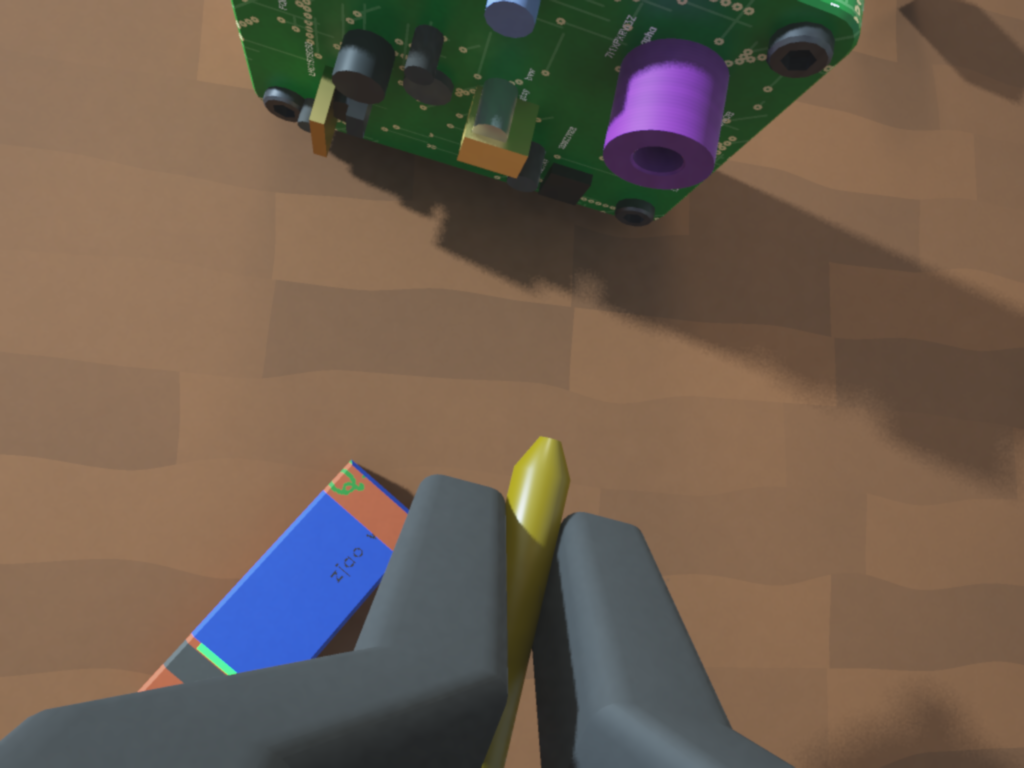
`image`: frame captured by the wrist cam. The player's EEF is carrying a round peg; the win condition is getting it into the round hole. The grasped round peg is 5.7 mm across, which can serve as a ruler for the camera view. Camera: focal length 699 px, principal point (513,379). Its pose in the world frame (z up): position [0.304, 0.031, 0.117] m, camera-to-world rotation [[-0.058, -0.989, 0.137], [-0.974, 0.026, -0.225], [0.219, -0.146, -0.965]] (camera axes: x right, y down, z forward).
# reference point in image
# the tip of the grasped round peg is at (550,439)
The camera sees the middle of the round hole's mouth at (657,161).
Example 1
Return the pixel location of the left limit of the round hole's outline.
(632,157)
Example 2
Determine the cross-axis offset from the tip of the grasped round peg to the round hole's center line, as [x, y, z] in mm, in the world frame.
[-2.0, -7.1, -5.2]
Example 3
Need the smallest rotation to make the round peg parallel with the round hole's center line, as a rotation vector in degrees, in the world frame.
[0, 2, 2]
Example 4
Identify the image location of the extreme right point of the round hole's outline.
(682,165)
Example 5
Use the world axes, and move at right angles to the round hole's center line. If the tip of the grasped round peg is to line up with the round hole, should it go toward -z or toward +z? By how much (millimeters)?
5.2 mm -z
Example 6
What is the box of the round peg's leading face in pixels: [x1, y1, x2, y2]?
[539, 436, 561, 442]
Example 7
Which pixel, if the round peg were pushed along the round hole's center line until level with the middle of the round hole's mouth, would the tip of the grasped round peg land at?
(615,119)
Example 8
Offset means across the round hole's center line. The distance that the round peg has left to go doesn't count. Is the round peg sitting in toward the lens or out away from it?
in
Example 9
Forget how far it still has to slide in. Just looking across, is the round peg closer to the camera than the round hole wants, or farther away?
closer
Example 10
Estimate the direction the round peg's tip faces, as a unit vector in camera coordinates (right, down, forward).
[0.24, -0.96, 0.17]
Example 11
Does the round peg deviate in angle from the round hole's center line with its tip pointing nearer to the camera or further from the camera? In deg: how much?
1° nearer
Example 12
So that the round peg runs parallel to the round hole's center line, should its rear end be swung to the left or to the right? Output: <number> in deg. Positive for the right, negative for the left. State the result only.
2
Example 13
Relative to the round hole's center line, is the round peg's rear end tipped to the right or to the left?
left
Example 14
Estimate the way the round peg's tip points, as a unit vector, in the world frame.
[0.95, -0.30, 0.03]
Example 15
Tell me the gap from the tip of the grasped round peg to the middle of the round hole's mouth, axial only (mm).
35.5
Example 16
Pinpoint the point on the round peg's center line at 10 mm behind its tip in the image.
(526,540)
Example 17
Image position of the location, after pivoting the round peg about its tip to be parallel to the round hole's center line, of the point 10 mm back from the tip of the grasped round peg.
(529,541)
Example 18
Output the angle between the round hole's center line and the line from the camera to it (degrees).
60
